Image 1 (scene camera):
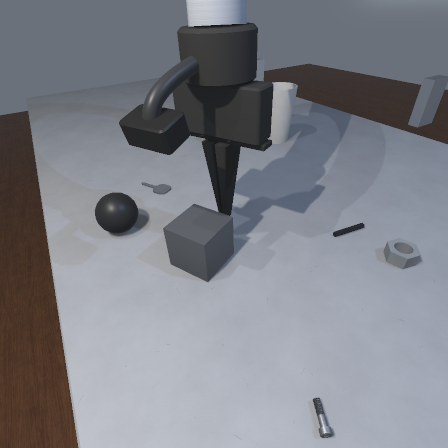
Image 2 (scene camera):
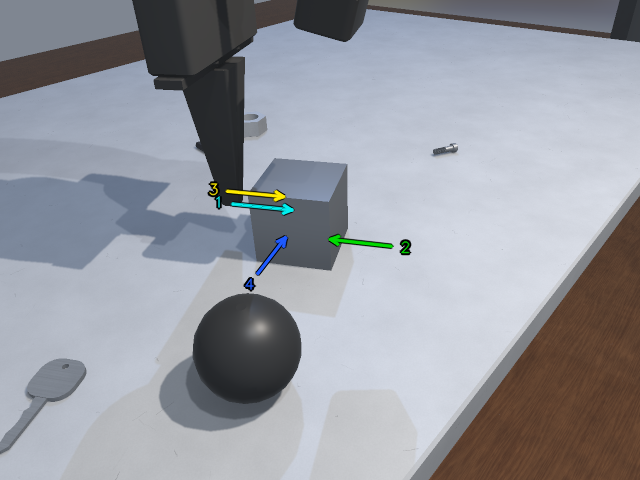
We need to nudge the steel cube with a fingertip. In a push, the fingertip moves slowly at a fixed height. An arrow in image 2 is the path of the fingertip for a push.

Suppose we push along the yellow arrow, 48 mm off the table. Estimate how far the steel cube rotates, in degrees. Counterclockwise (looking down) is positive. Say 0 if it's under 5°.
16
